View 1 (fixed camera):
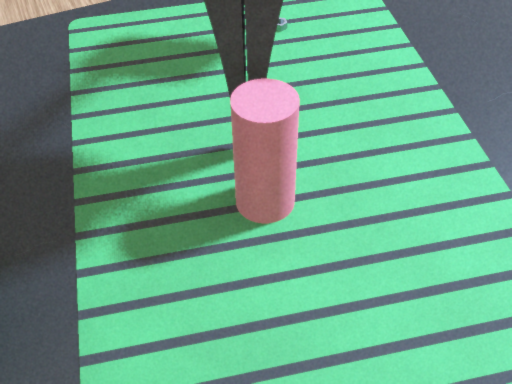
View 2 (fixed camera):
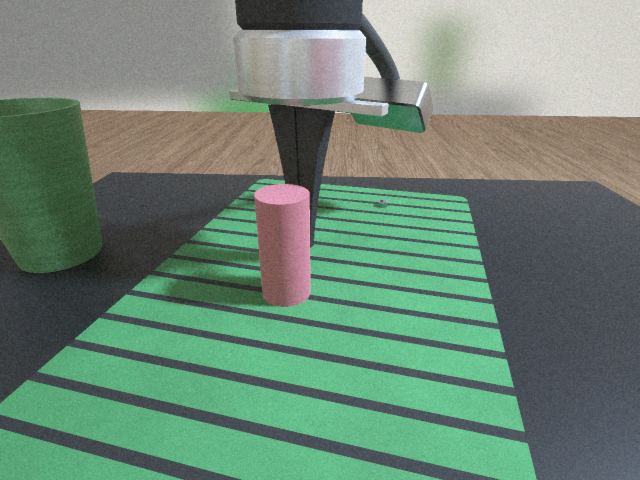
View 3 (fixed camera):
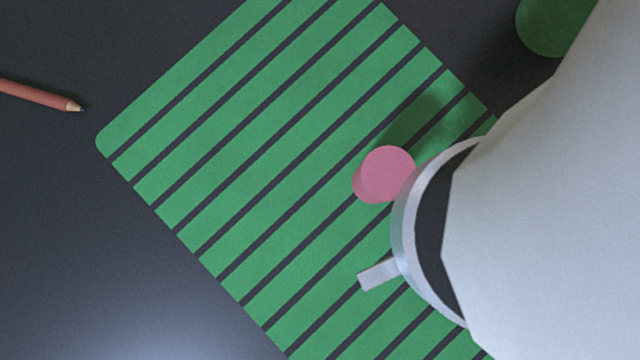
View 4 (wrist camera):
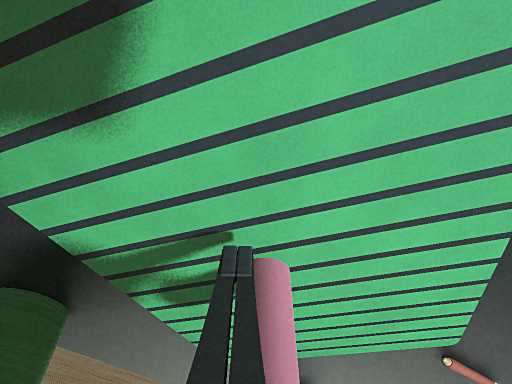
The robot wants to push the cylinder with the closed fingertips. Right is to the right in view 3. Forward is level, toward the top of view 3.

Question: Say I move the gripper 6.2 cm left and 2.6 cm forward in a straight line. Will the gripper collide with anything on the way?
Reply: Yes
